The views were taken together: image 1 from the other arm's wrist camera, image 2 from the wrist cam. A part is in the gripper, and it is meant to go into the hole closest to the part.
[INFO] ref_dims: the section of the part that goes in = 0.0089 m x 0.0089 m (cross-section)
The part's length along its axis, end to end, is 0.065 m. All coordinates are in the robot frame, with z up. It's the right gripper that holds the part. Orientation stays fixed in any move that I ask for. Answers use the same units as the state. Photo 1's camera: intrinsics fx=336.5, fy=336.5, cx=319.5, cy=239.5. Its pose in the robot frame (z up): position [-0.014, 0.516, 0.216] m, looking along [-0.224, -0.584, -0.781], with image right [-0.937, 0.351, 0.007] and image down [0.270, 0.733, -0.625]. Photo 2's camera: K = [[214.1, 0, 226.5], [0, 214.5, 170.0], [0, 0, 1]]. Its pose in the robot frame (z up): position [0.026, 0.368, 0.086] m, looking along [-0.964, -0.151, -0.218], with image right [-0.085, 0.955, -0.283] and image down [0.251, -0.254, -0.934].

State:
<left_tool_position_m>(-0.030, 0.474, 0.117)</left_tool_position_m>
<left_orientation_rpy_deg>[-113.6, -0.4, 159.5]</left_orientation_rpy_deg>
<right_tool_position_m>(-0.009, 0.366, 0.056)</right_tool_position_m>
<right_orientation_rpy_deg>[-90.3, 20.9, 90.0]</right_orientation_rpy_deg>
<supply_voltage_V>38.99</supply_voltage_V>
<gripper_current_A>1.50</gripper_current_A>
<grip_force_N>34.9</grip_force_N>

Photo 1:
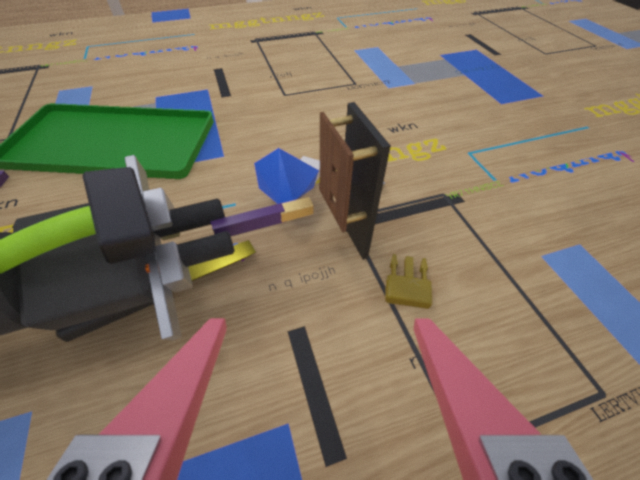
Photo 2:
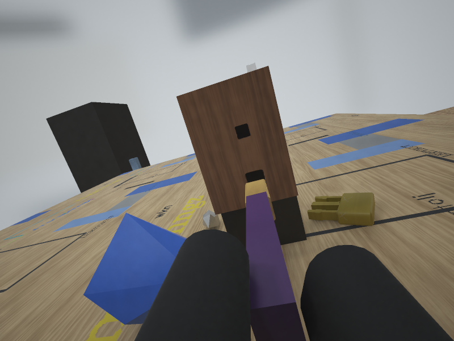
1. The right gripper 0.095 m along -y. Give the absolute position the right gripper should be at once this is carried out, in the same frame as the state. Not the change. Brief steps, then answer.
Now at (-0.009, 0.366, 0.056)
Move by (0.000, -0.095, 0.000)
x: -0.009 + 0.000 = -0.009
y: 0.366 - 0.095 = 0.271
z: 0.056 + 0.000 = 0.056
Answer: (-0.009, 0.271, 0.056)
